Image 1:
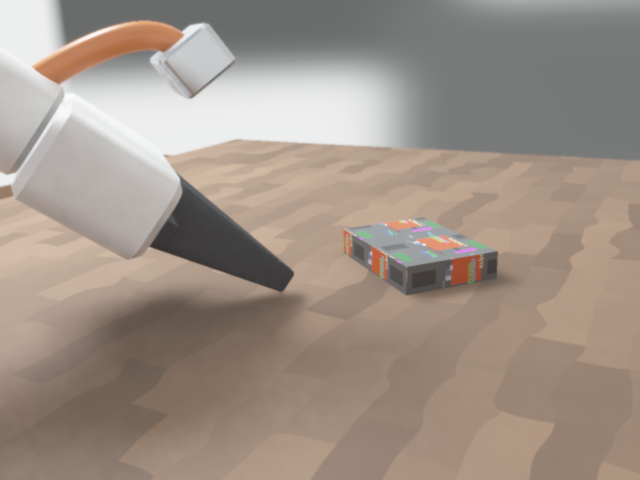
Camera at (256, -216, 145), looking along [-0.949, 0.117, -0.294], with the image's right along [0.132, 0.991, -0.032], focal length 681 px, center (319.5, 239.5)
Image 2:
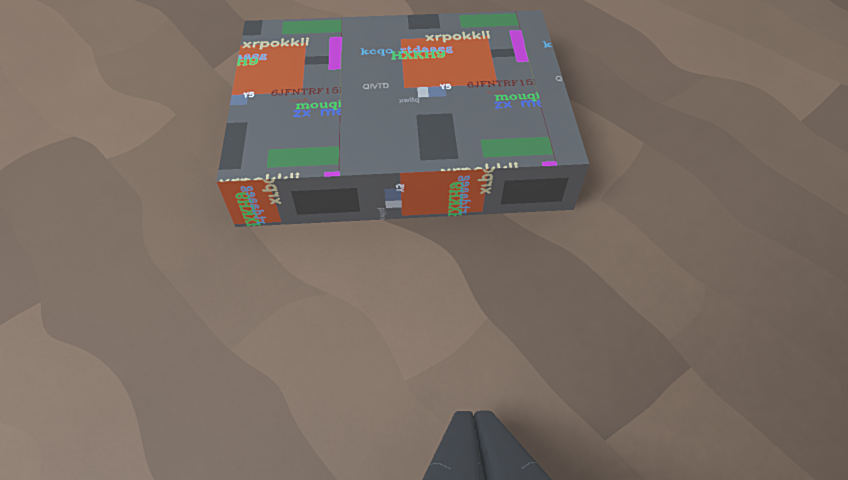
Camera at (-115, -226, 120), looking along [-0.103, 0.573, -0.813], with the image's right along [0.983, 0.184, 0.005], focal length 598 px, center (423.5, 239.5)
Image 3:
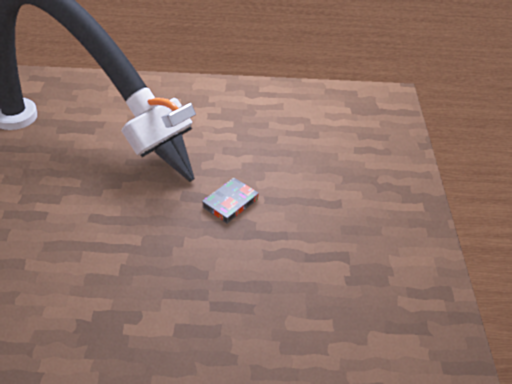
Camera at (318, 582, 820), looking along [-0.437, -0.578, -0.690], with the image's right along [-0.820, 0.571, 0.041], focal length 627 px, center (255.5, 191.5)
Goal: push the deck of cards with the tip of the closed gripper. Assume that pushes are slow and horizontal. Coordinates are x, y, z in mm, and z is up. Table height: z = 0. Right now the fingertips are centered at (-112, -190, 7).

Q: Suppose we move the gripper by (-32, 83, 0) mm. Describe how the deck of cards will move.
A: It slides along with almost no turn.
